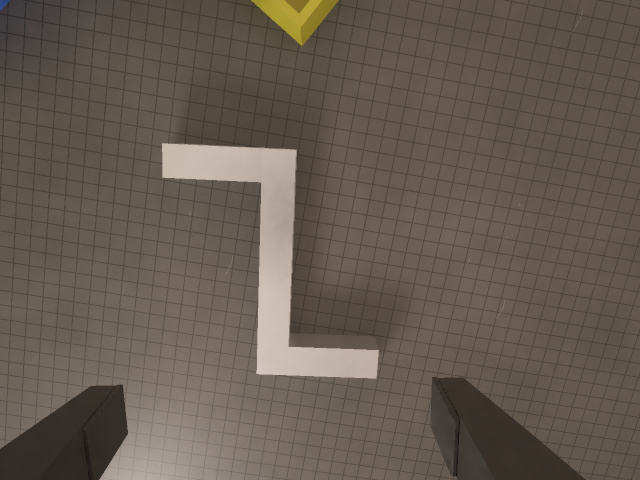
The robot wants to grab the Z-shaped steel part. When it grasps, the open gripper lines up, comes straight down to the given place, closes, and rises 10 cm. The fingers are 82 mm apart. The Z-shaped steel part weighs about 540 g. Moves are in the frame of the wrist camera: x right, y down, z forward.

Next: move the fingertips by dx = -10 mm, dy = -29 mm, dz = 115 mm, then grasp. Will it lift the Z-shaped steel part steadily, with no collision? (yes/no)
no

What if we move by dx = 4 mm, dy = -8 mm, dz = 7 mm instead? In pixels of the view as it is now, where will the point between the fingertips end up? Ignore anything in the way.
(294, 369)

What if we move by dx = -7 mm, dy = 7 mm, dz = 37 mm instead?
(268, 389)

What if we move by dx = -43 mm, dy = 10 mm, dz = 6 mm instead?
(127, 432)

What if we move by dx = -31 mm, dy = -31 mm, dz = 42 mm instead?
(202, 277)

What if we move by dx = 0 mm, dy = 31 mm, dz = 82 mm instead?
(294, 411)

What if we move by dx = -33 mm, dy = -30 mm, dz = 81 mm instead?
(220, 273)

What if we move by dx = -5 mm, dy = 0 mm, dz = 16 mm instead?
(267, 385)
